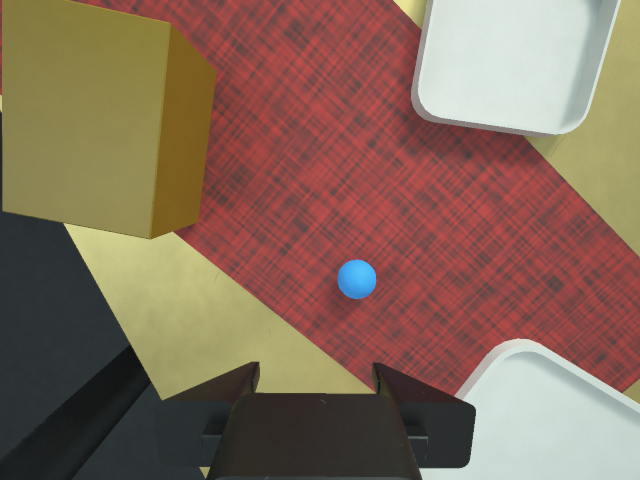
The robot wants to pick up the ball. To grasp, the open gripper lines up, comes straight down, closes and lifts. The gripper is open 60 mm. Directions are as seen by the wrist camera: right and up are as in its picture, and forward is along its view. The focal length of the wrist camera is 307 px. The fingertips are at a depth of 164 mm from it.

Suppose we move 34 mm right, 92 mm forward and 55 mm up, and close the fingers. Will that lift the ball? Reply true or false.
false
